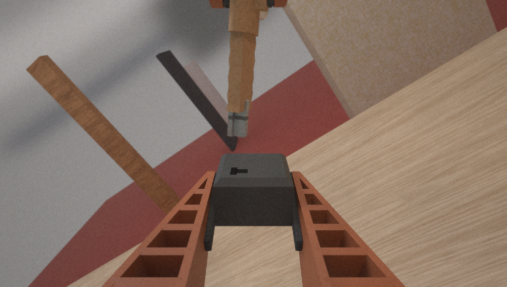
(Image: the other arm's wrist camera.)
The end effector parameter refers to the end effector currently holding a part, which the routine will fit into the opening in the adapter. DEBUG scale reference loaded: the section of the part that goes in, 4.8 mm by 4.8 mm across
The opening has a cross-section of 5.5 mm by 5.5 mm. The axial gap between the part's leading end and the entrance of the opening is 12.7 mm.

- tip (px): (238, 135)
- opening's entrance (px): (239, 171)
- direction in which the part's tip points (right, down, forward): [-0.07, 0.96, 0.27]
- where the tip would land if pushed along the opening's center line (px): (238, 174)
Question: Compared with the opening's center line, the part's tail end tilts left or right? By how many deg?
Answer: 4 deg right
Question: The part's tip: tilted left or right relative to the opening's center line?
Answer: left
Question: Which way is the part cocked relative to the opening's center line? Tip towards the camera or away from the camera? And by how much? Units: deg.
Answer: 4 deg towards
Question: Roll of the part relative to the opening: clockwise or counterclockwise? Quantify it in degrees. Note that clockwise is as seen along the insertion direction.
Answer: Unclear from this view: somewhere between 31 deg clockwise and 2 deg clockwise. A closer look or another angle would help.
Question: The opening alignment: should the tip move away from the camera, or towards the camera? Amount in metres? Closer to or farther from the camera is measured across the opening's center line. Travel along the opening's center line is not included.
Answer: 0.003 m away
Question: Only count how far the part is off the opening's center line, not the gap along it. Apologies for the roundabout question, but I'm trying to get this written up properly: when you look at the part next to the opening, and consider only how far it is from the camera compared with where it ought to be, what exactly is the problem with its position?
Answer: It's too close to the camera
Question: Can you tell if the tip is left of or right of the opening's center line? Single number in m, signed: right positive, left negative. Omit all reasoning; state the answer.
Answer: 0.000
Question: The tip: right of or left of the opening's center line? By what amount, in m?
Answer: 0.000 m
